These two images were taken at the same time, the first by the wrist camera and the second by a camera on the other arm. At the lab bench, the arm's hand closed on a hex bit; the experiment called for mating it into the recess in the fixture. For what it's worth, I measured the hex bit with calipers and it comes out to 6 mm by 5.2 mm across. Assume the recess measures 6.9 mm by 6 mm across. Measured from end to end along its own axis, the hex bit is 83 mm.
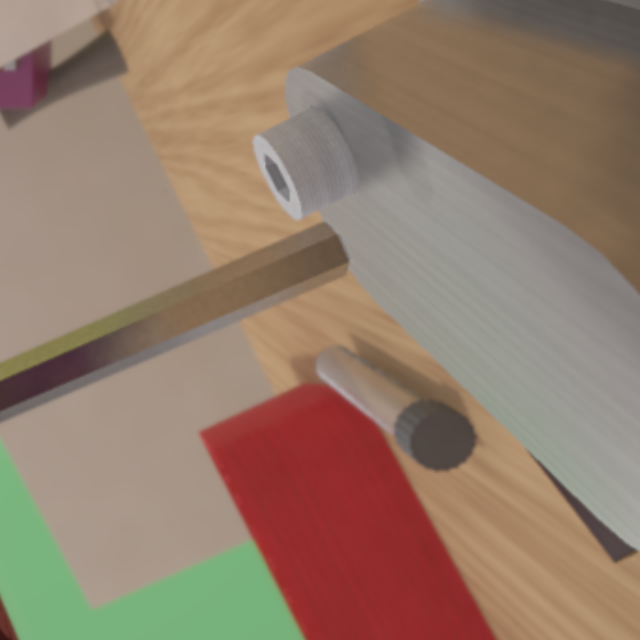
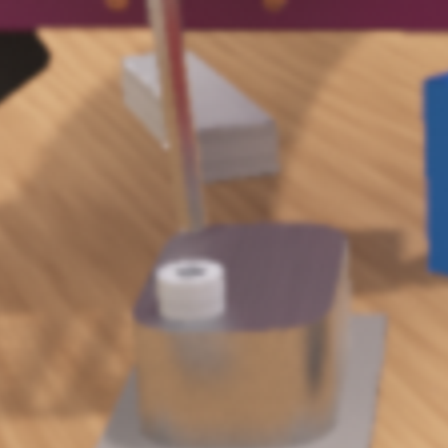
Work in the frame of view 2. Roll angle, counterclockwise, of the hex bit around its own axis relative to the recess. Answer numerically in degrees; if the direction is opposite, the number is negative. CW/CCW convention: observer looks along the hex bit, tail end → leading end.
2

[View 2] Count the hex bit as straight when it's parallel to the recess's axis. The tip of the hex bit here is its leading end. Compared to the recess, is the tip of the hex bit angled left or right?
Right.

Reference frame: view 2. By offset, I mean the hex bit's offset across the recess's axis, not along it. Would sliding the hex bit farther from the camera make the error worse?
Yes

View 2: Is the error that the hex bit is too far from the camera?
Yes

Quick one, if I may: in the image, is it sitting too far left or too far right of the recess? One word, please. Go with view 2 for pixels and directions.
right

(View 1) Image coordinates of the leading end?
(338, 246)

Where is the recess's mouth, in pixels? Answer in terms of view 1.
(276, 177)

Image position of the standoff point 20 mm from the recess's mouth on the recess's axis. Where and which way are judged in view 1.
(130, 252)

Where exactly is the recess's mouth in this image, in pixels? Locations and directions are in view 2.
(189, 272)

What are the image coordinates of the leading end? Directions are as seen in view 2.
(192, 228)

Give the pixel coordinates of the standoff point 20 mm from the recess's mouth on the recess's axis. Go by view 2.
(182, 164)

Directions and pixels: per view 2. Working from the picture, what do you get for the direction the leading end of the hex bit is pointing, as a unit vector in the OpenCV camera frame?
[0.14, 0.96, 0.24]

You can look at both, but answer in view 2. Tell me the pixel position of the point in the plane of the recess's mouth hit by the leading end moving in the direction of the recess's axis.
(193, 238)

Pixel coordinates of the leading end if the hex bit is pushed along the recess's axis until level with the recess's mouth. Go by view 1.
(356, 238)
